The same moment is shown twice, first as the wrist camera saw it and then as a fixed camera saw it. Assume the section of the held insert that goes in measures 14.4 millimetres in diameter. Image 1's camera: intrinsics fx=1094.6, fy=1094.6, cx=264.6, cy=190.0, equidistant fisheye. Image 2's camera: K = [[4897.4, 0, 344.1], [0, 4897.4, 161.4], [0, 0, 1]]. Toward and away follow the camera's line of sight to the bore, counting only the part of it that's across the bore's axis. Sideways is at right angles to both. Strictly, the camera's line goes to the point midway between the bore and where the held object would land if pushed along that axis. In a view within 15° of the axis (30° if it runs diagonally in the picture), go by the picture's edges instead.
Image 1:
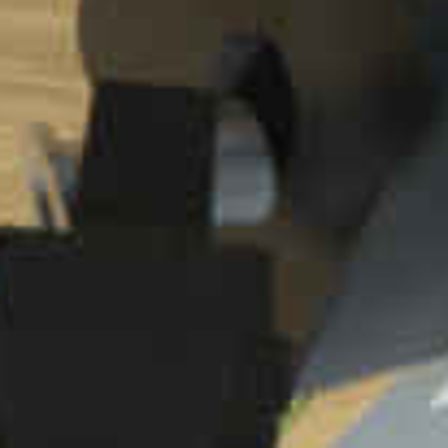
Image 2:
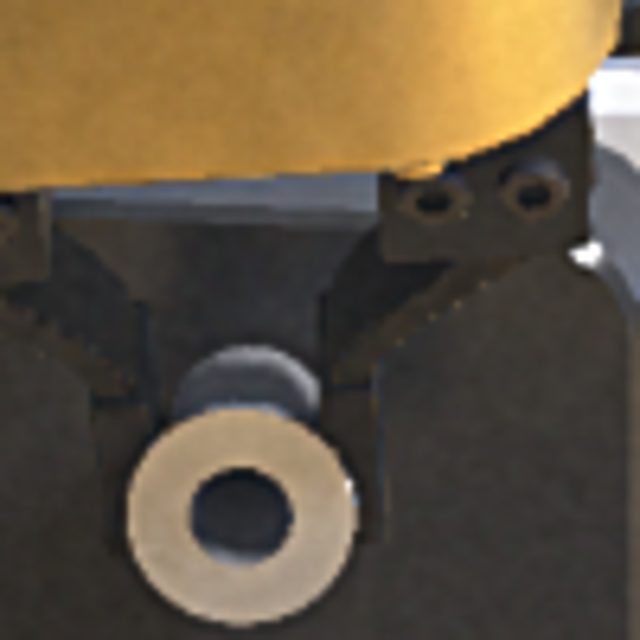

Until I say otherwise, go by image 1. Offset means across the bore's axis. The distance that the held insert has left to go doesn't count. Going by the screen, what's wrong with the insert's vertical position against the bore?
It's low

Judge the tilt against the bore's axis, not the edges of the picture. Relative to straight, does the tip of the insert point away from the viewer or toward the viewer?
toward

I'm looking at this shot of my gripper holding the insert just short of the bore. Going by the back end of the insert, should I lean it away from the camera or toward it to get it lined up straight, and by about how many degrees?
Toward the camera, 6°

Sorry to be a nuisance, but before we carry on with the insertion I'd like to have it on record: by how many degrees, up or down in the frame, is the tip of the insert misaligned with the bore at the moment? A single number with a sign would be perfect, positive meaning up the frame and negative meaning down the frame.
+6°

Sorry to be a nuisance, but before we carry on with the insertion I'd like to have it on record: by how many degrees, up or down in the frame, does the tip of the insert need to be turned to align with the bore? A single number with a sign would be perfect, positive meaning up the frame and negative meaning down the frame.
-6°

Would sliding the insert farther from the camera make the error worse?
No

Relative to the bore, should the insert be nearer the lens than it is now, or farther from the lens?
Farther
